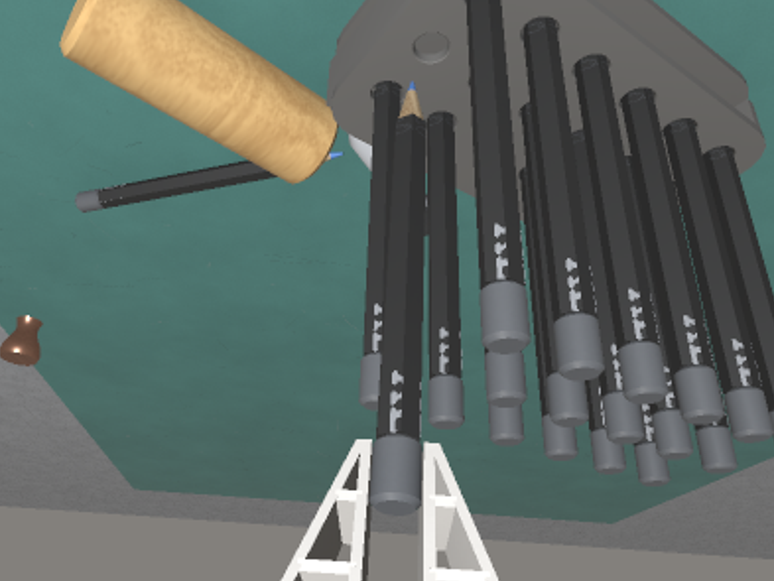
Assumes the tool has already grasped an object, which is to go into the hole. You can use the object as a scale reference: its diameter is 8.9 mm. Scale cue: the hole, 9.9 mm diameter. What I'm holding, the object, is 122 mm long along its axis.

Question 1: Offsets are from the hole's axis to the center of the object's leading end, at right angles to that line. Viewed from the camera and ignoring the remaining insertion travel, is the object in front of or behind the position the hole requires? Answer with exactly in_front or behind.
behind
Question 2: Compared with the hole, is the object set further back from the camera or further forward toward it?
Further back
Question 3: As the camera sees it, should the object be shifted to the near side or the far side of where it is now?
the near side
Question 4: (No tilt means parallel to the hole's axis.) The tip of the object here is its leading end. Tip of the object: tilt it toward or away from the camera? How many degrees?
Toward, 9.1°
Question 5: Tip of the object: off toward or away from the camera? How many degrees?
Away, 9.1°
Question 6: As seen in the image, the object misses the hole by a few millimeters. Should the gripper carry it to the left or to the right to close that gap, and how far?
To the right, 5.2 mm
